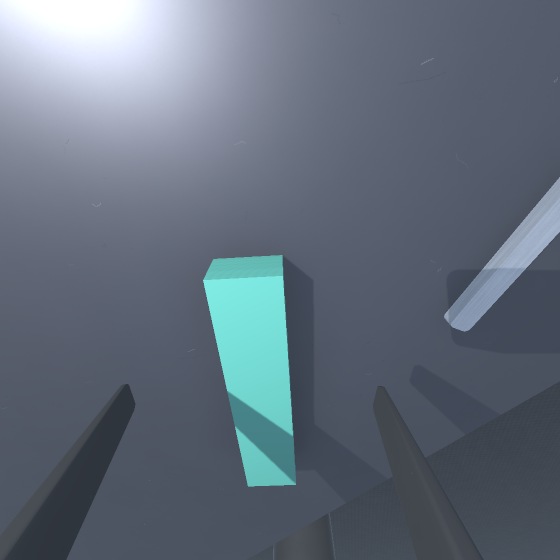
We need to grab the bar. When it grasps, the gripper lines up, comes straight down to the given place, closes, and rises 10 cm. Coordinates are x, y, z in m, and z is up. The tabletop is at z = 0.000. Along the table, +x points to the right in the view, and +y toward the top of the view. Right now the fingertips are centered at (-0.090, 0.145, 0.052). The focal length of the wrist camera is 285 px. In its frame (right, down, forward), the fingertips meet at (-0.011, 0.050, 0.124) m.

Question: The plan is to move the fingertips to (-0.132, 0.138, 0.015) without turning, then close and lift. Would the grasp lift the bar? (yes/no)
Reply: no
